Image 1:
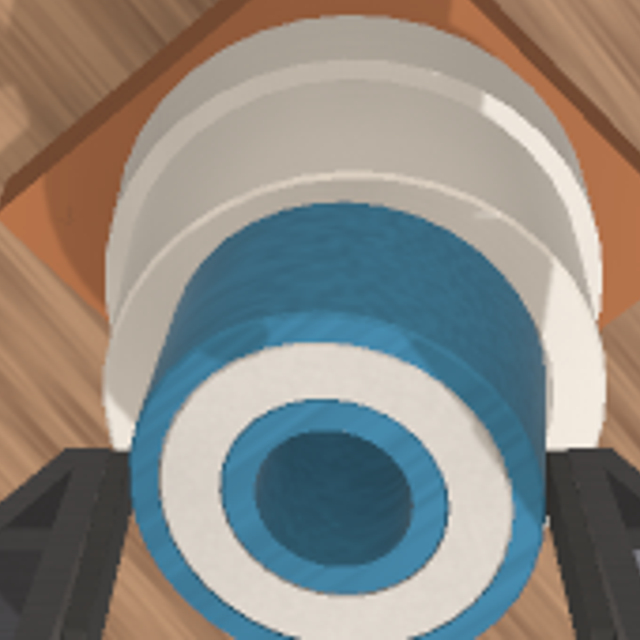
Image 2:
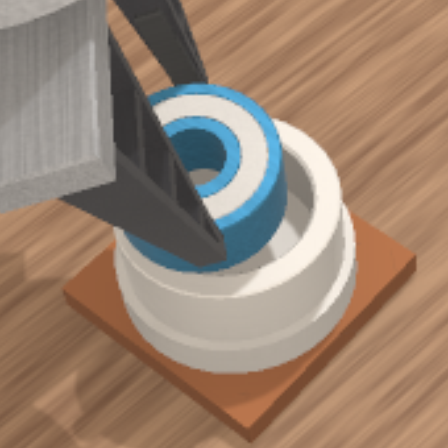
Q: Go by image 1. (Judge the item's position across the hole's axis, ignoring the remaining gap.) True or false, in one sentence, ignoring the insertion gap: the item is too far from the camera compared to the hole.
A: False, it is not too far from the camera.
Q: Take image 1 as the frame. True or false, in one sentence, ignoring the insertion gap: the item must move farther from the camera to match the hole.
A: True, it must move farther from the camera.
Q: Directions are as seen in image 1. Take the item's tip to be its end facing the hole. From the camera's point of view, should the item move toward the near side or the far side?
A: Toward the far side.
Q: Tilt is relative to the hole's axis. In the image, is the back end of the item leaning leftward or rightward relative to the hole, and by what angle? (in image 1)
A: Leftward, 7.1°
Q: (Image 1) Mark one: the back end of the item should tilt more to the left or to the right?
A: right
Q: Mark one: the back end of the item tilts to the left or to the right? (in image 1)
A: left
